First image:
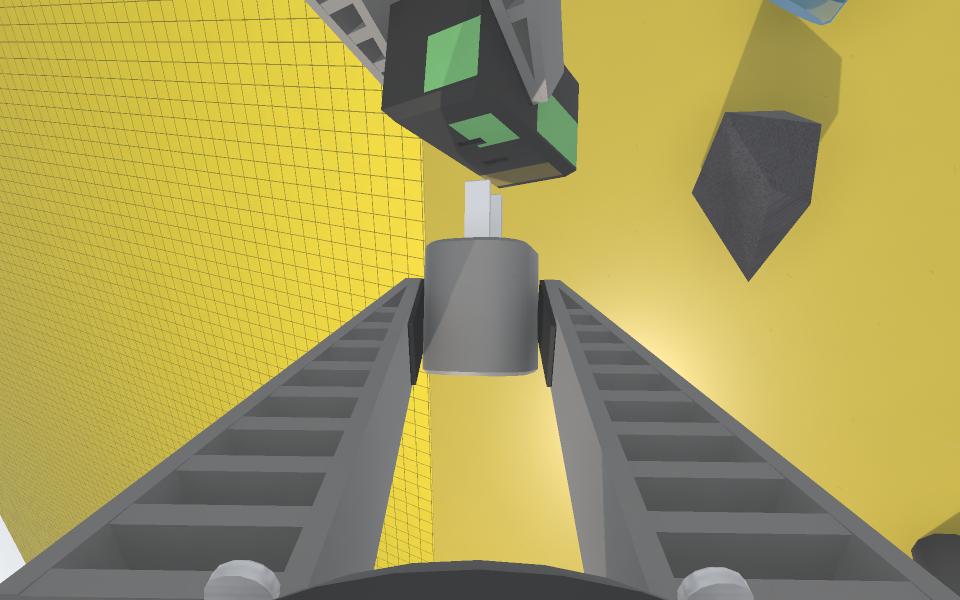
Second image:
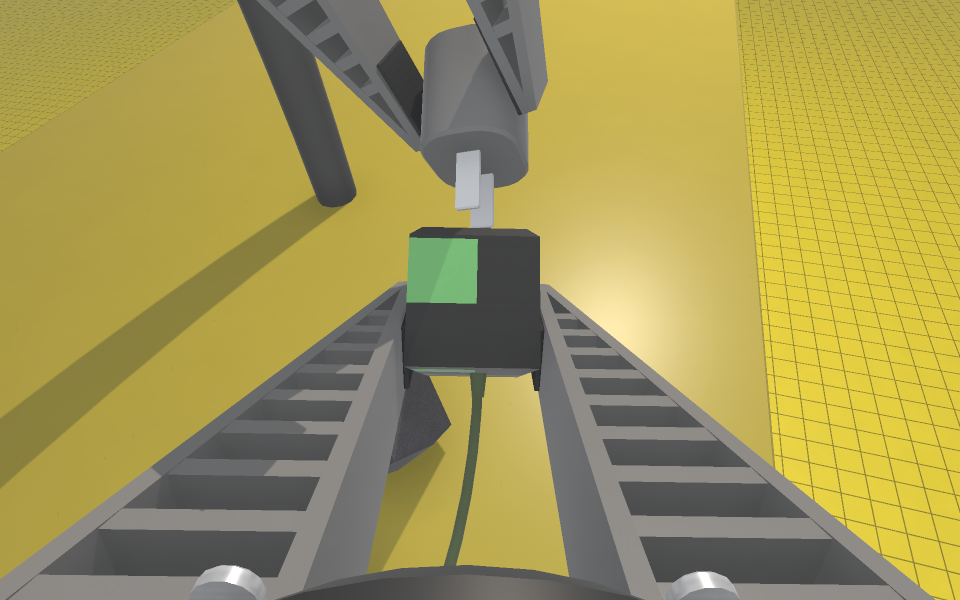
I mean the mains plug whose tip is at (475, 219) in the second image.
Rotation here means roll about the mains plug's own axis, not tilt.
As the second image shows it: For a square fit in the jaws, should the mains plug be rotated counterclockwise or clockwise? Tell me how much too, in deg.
15.3° counterclockwise
